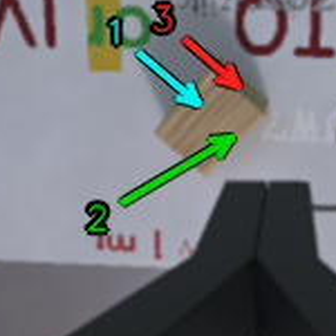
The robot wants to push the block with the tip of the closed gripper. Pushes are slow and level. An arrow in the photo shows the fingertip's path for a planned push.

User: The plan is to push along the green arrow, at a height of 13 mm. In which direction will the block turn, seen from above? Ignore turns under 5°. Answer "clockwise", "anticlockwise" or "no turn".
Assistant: anticlockwise

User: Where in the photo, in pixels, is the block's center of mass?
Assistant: [213, 116]

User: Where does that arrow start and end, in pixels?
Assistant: From [123, 202] to [230, 138]
